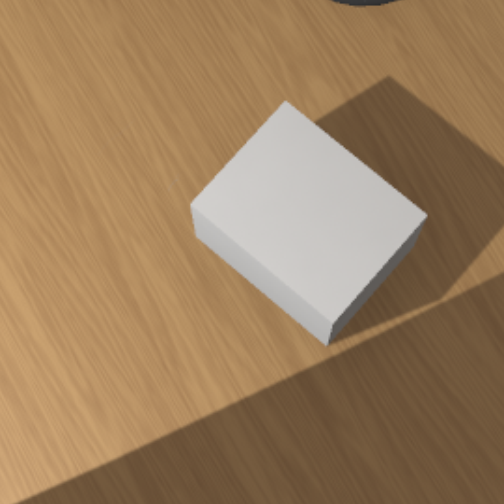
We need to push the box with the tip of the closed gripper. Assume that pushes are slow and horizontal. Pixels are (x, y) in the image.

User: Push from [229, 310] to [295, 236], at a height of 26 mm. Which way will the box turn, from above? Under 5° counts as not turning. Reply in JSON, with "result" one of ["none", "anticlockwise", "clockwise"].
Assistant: {"result": "none"}
